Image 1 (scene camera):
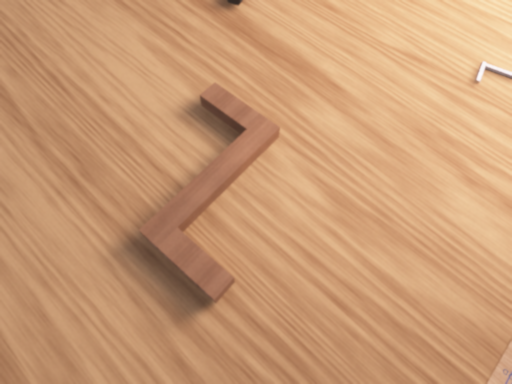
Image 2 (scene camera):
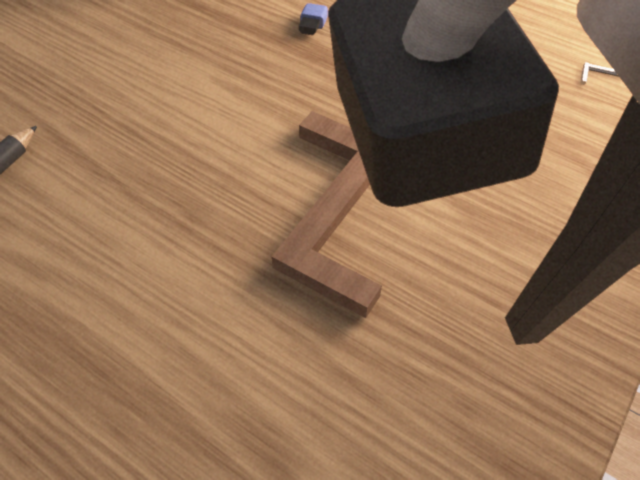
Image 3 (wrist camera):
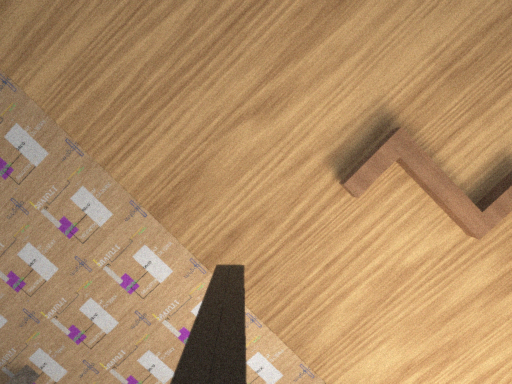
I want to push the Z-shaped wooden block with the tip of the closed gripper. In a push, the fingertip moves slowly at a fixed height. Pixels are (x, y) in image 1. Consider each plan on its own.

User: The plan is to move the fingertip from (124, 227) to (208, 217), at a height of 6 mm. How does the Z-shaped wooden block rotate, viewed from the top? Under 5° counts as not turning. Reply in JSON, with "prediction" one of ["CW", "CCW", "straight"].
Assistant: {"prediction": "CCW"}

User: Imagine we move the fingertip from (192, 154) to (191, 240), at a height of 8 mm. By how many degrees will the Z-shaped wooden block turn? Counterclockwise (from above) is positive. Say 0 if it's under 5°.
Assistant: 19

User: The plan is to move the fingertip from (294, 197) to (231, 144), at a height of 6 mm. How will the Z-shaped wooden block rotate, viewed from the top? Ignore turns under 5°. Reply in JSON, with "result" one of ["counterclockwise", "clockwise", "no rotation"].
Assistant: {"result": "counterclockwise"}

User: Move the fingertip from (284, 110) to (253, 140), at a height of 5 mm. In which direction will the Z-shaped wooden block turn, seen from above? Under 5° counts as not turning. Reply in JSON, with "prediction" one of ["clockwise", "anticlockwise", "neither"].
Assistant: {"prediction": "neither"}

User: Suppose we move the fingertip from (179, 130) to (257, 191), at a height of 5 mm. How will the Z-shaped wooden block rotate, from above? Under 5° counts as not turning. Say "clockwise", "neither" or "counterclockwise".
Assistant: clockwise

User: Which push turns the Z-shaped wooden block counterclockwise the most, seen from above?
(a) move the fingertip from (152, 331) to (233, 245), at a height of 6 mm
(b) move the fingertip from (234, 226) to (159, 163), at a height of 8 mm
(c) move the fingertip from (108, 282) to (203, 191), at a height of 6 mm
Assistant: (a)

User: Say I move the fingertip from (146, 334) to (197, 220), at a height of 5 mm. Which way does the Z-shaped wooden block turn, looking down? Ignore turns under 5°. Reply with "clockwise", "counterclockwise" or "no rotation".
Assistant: no rotation

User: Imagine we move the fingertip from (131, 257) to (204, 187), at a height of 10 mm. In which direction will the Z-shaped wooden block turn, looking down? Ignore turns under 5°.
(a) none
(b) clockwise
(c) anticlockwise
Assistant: a

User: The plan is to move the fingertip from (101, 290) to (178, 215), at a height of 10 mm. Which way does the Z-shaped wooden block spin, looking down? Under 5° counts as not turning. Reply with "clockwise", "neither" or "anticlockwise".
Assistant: neither
